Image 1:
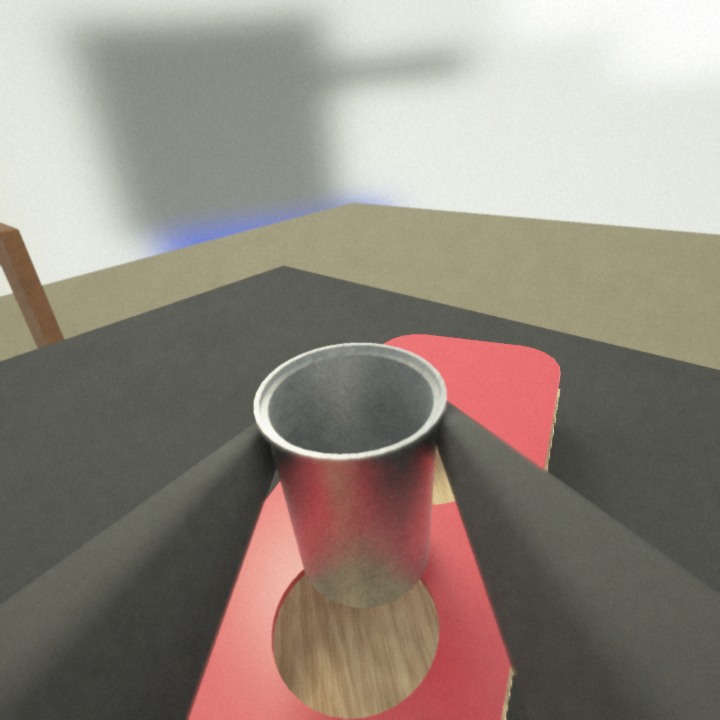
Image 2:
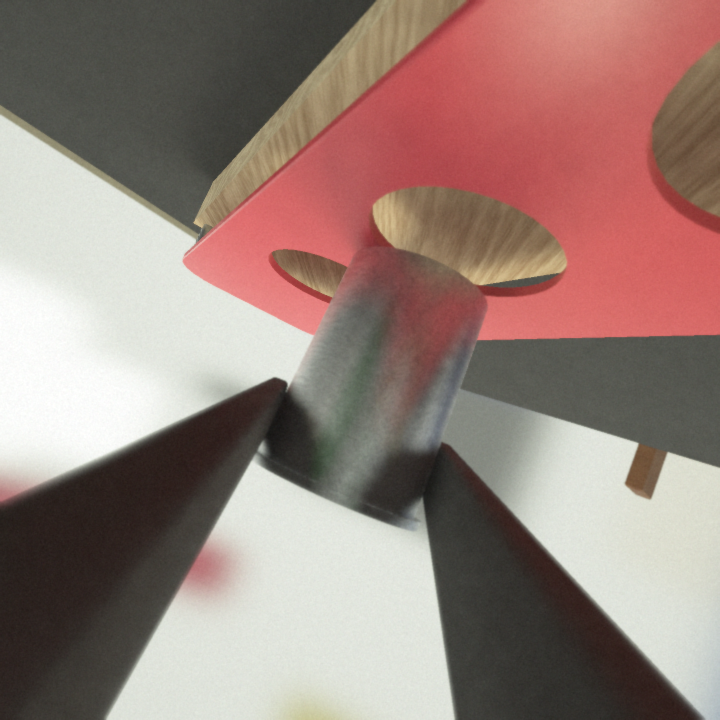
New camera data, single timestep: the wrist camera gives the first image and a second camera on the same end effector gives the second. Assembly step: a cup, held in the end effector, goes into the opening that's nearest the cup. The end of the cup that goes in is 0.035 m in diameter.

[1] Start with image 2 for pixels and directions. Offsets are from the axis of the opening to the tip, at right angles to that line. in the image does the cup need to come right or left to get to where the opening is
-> right
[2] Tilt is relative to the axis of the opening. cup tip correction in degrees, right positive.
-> -2
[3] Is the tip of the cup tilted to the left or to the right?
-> The tip is tilted to the right.
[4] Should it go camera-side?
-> Yes.
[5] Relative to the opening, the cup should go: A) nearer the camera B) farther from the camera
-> A
